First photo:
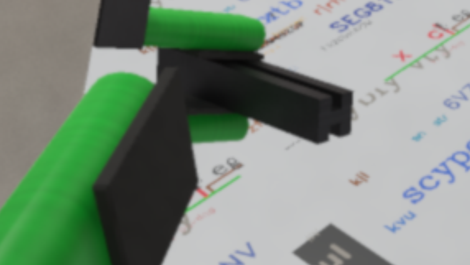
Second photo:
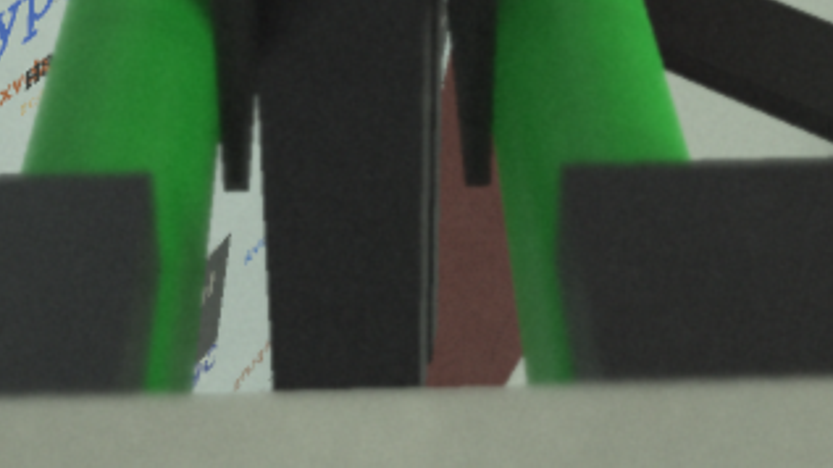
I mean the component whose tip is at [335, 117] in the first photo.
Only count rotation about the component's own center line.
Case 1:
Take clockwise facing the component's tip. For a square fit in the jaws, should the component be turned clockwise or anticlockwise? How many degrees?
10.4 deg clockwise
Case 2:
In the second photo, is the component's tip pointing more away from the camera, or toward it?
Away
